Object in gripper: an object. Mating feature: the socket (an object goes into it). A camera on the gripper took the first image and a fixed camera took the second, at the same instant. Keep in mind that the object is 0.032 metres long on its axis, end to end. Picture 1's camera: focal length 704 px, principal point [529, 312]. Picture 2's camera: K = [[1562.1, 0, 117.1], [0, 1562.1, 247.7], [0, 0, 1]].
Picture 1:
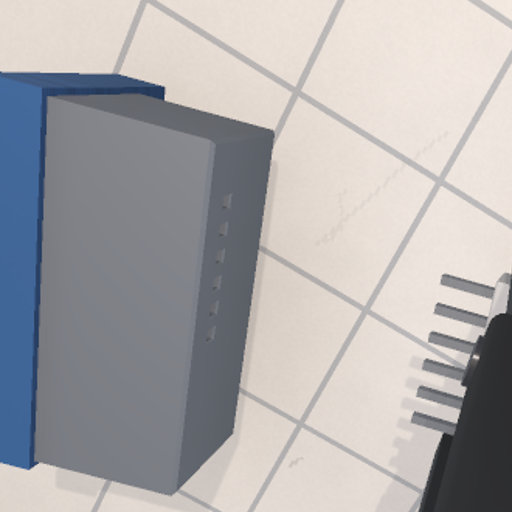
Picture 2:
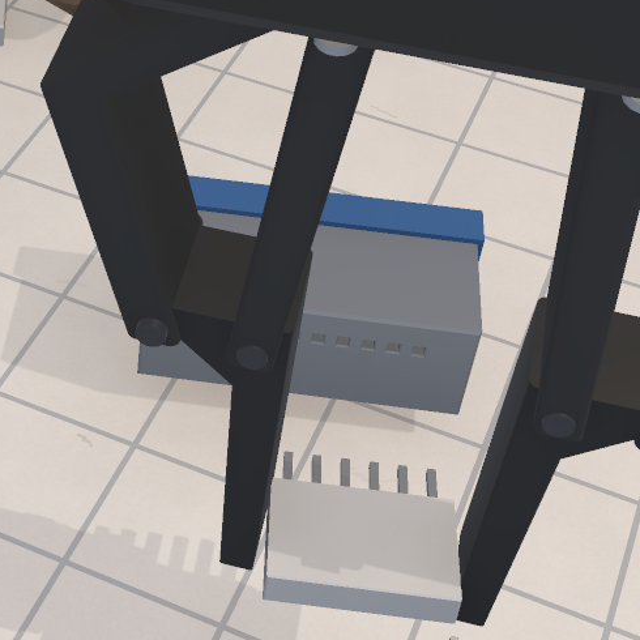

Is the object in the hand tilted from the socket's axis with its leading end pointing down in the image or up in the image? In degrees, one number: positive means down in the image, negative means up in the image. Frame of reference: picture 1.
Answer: -1

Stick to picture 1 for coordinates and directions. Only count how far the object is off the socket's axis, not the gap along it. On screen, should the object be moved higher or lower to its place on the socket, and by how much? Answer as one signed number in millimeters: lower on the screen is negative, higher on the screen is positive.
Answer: +4.1 mm

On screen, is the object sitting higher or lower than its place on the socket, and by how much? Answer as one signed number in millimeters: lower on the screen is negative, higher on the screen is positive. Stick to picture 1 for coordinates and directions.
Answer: -4.1 mm

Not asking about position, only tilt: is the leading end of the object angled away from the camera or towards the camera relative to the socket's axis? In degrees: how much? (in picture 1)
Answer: 5 deg away

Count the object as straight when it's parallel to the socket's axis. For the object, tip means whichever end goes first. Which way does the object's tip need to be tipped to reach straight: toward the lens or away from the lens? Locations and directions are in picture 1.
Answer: Toward the lens, by 5°.

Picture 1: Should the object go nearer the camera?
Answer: No

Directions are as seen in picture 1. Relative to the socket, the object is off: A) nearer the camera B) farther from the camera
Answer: A
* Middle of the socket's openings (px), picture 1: [218, 270]
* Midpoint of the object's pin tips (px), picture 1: [426, 350]
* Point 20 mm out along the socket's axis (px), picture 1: [327, 299]
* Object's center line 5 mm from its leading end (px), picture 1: [455, 358]
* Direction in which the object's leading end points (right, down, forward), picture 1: [-0.96, -0.27, 0.07]
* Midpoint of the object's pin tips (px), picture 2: [359, 463]
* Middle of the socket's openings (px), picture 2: [355, 343]
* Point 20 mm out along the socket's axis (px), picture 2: [353, 417]
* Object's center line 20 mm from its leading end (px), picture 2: [360, 546]
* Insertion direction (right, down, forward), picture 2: [0.13, -0.66, 0.74]
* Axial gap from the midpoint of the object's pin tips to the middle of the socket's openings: 40.5 mm
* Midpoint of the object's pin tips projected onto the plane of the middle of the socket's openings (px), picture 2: [363, 306]
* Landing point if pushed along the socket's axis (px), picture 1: [188, 287]

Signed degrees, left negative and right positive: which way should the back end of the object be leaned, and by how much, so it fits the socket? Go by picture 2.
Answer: -2°

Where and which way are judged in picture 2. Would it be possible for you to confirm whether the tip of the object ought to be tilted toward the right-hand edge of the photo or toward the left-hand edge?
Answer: It ought to be tilted toward the right-hand edge.
